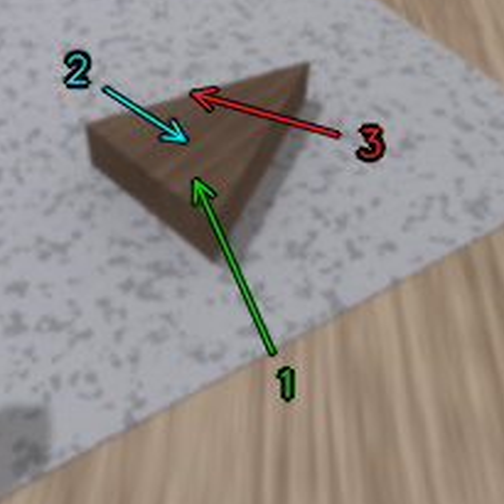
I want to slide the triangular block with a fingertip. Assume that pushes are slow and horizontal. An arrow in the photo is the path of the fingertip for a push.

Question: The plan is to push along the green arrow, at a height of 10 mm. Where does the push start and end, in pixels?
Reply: From (272, 353) to (196, 181)

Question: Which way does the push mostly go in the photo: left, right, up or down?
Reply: up

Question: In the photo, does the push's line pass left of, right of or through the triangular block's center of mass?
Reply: Left of it

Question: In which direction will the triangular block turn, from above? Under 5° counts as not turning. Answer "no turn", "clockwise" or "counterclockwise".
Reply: clockwise
